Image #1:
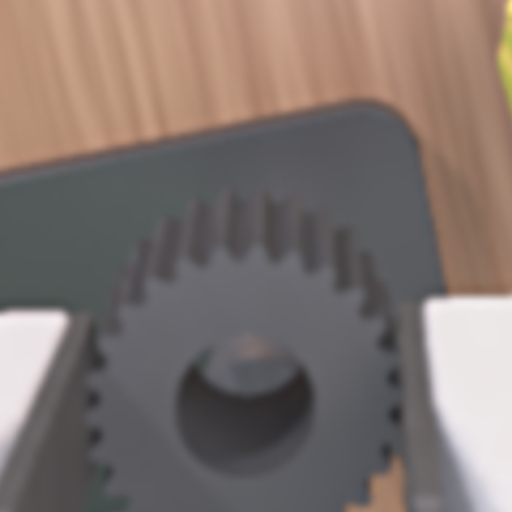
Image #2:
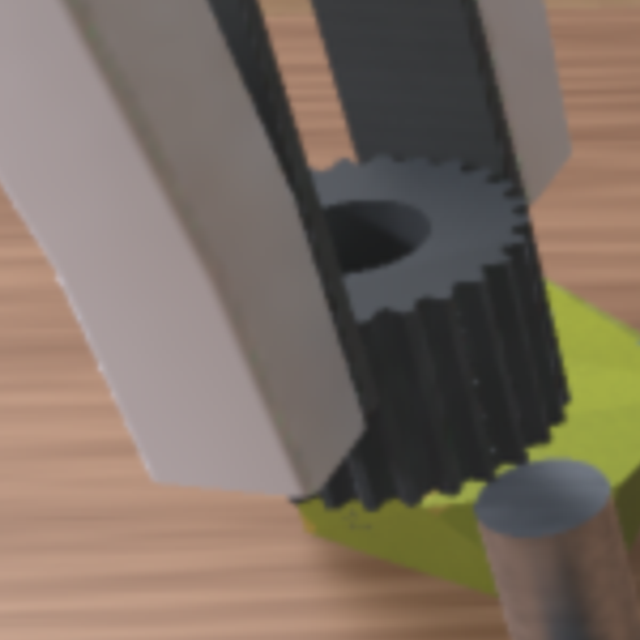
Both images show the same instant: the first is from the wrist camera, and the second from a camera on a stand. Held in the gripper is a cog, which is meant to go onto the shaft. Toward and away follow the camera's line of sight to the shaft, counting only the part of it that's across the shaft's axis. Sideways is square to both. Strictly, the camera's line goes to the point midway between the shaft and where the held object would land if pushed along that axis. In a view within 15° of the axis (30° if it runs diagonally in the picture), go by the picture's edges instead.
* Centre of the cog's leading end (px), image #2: (401, 418)
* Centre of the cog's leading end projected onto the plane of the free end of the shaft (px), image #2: (421, 484)
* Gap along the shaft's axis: 6 mm
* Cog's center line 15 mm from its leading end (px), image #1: (245, 402)
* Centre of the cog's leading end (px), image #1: (249, 330)
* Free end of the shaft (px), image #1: (255, 414)
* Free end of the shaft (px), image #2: (542, 497)
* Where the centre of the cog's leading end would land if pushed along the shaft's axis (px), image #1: (253, 304)
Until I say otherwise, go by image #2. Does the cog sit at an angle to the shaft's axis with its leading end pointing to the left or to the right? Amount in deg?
Left, 1°
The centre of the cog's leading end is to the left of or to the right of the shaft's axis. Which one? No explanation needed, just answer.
Left
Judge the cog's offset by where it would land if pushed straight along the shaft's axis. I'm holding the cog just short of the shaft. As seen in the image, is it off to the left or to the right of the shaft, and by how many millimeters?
To the left, 9 mm
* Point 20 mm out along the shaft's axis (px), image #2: (483, 276)
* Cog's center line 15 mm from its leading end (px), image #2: (354, 245)
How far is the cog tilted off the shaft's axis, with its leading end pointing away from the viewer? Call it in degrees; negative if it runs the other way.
-2
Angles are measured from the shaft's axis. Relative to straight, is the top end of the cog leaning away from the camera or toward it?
It leans 2 degrees away from the camera.
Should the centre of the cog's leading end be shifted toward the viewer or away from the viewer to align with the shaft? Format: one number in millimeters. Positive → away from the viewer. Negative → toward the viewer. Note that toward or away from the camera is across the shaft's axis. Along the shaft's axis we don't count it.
-6
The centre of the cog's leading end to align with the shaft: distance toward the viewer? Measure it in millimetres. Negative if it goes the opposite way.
+6
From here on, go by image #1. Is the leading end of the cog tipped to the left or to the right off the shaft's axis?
Left
